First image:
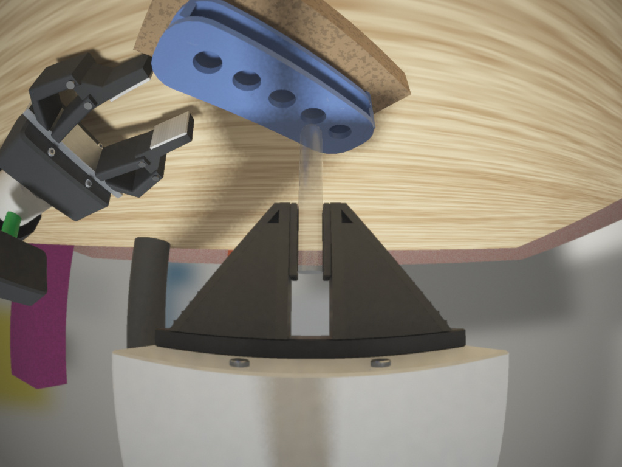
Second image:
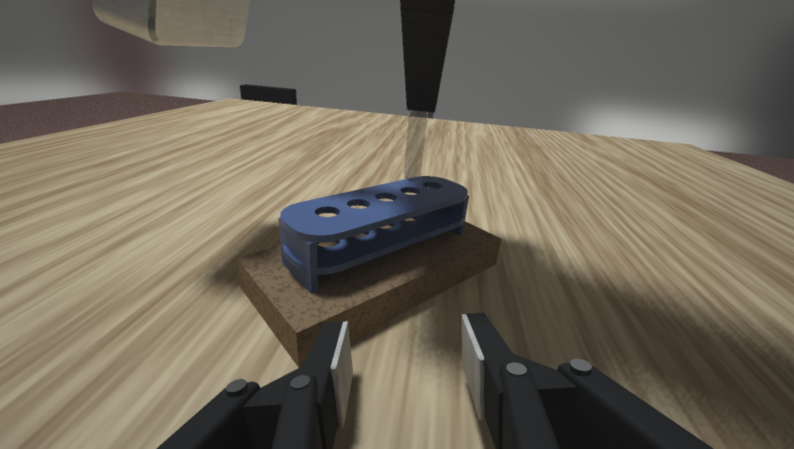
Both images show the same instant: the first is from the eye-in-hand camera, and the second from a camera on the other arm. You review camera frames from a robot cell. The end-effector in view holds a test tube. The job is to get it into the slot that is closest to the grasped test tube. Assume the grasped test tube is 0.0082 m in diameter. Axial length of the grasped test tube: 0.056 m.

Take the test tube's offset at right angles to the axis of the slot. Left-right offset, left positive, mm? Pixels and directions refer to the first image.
0.8 mm
